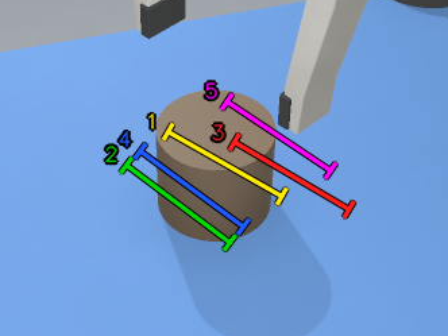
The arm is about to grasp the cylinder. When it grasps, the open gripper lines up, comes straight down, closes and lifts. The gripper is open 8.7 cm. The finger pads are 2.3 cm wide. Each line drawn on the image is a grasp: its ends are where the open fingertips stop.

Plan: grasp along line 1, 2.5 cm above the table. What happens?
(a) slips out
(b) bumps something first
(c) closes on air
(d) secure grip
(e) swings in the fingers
d
